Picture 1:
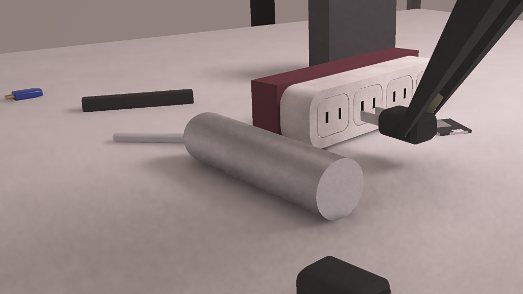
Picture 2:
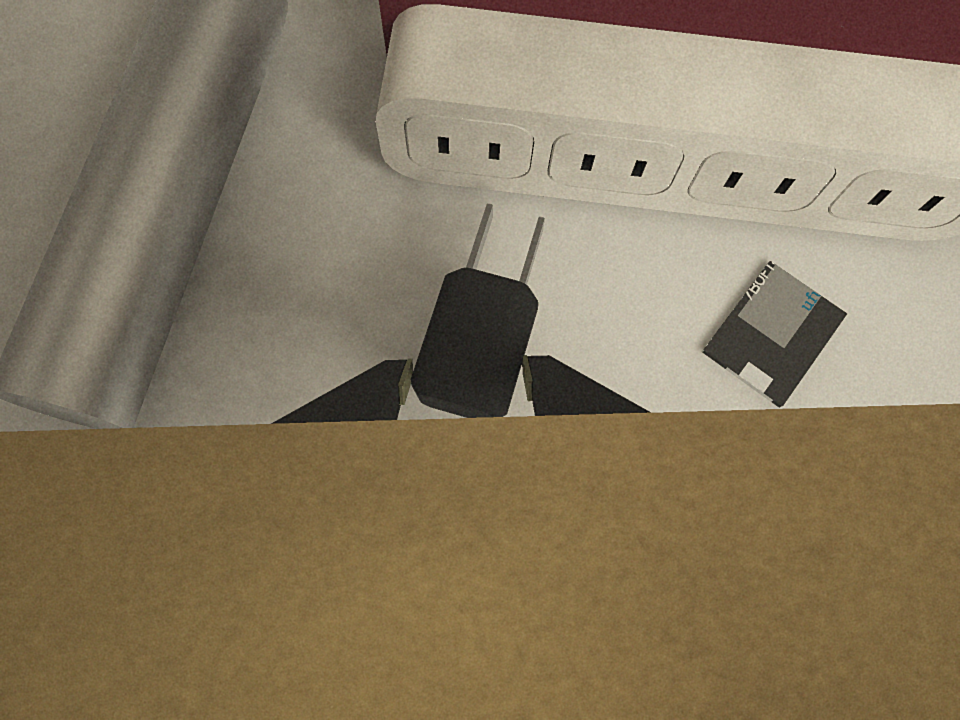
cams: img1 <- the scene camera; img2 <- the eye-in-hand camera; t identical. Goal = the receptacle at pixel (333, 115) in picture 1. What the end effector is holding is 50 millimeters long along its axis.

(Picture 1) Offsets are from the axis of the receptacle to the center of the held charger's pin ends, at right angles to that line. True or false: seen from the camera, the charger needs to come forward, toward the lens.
True

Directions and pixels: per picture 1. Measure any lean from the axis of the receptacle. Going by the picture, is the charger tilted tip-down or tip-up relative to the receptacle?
tip-up

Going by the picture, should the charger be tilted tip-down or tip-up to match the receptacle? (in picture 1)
tip-down

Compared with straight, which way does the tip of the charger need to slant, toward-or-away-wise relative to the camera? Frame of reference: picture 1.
Toward the camera

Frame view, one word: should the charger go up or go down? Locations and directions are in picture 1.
down
